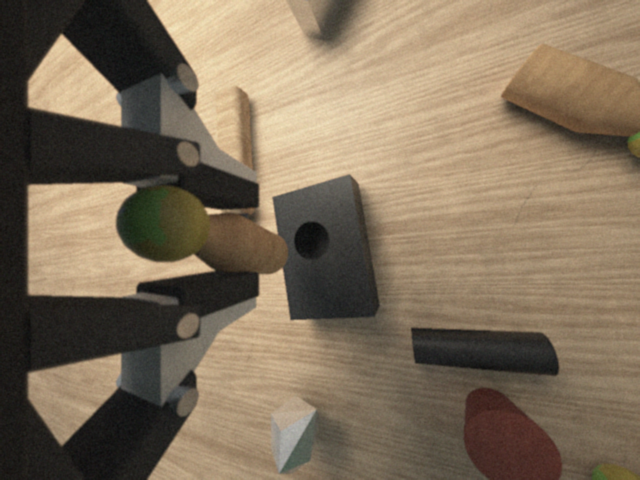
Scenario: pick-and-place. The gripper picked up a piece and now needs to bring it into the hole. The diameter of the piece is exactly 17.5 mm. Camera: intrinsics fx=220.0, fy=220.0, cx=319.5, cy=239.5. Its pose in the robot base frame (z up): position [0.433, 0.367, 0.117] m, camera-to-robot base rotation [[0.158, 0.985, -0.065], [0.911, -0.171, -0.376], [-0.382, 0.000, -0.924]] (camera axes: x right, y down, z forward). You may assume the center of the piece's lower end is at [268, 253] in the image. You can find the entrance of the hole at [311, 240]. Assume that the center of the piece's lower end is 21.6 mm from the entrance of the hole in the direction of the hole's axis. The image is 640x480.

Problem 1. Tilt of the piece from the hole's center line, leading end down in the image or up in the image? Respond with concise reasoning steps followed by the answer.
Leading end at [268, 253]
50 mm back along its center line: [164, 223]
If it were straight, that would be at [127, 267]
The difference has a component of 41.0 px up in the image
At about 4.82 px/mm, that's 41.0 / 4.82 = 8.5 mm
Its rear end leans asin(8.5 / 50) = 10° that way, so its leading end points down in the image
Final answer: Down

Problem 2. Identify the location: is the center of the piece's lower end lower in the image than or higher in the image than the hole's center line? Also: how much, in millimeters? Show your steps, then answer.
Leading end at [268, 253], hole at [311, 240]
Gap along the axis ≈ 21.6 mm
Pushed straight in, it lands at [294, 251]
Its miss has a component of 9.6 px down in the image
Scale that way ≈ 1.98 px/mm
Offset = 9.6 / 1.98 = 4.8 mm
Final answer: Lower, 4.8 mm

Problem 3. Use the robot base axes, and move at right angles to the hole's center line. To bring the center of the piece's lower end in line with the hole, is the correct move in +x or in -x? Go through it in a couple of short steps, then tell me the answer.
Move down in the image ≈ -4.8 mm, along [0.99, -0.11, 0.00]
Move away from the camera ≈ -10.0 mm, along [-0.11, -0.99, 0.00]
x: -4.8 × 0.99 + -10.0 × -0.11 = -3.7 mm
Final answer: -x

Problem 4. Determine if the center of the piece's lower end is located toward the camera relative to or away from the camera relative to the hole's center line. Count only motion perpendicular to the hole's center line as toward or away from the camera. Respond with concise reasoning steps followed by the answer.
Leading end at [268, 253], hole at [311, 240]
Gap along the axis ≈ 21.6 mm
Pushed straight in, it lands at [294, 251]
Its miss has a component of 17.7 px away from the camera
Scale that way ≈ 1.77 px/mm
Offset = 17.7 / 1.77 = 10.0 mm
Final answer: Away

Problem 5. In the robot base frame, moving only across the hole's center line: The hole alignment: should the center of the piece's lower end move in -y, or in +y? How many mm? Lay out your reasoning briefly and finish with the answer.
Move down in the image ≈ -4.8 mm, along [0.99, -0.11, 0.00]
Move away from the camera ≈ -10.0 mm, along [-0.11, -0.99, 0.00]
y: -4.8 × -0.11 + -10.0 × -0.99 = 10.4 mm
Final answer: +y, 10.4 mm

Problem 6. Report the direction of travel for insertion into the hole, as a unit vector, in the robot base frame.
[0.00, 0.00, -1.00]

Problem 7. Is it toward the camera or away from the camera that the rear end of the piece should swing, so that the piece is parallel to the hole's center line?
Away

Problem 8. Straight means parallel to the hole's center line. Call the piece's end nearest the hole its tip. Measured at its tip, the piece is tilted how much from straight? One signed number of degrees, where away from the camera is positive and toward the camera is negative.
+11°

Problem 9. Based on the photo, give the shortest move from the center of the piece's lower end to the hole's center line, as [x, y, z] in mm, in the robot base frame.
[-3.7, 10.4, 0.0]

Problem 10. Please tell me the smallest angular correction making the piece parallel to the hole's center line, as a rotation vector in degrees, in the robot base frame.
[12, 9, 0]

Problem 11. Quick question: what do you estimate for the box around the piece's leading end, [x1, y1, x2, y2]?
[251, 234, 287, 273]

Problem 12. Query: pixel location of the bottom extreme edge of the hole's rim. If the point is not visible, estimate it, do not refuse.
[312, 260]

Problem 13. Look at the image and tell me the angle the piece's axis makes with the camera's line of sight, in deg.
25 deg

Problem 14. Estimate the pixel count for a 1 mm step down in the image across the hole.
2.0

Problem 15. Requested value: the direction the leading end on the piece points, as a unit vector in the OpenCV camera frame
[0.20, 0.18, 0.96]

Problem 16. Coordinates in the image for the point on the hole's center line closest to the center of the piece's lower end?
[288, 240]

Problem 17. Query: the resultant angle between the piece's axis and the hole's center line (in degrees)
15 deg
